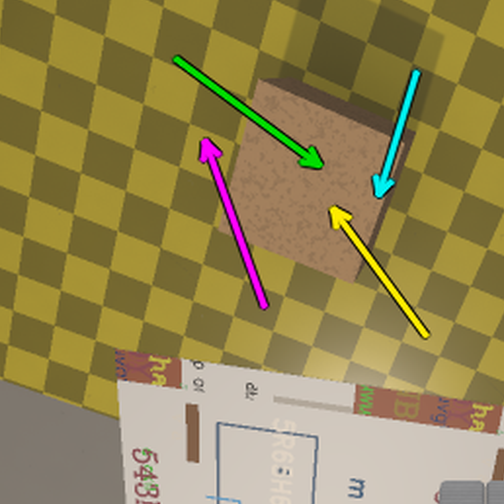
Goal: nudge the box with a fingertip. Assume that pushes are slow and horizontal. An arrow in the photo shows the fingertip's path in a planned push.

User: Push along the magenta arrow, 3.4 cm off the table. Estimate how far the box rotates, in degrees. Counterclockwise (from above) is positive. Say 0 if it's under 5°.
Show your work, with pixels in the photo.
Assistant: The push goes from [264, 306] to [205, 142].
In the photo, it goes mostly up.
The center of mass is at [322, 178]. Projected to the push's height, it's at [316, 183].
The push's line passes left of the center of mass.
Pushing up, left of the center of mass, turns it clockwise.
Answer: -42
